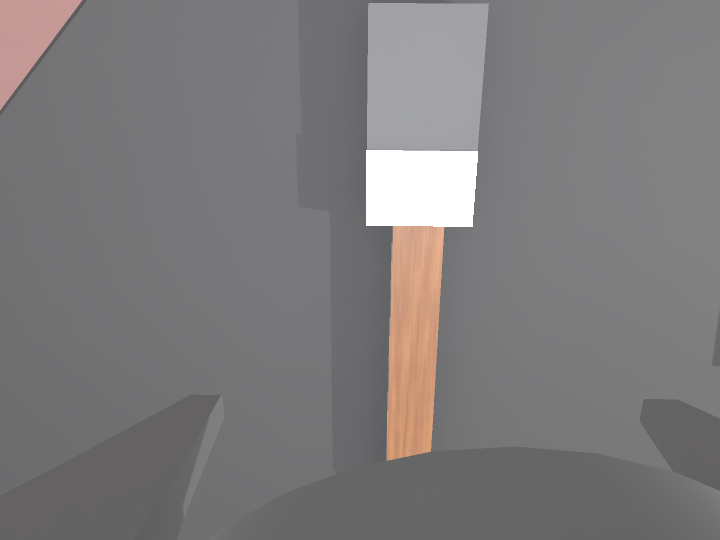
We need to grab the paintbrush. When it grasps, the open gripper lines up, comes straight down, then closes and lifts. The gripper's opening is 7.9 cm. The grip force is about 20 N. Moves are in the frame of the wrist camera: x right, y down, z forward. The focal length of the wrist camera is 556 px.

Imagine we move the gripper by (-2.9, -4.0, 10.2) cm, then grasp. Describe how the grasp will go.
A finger hits the paintbrush on the way in.

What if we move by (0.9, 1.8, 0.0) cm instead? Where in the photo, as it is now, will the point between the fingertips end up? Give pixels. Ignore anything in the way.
(477, 501)

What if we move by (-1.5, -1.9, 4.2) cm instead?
(354, 295)

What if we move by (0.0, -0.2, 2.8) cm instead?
(414, 368)

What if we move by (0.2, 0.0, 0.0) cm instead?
(439, 407)

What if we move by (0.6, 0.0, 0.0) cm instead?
(461, 407)

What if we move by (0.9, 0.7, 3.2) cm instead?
(448, 403)

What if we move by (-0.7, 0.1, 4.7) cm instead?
(383, 367)

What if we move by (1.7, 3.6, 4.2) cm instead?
(472, 503)
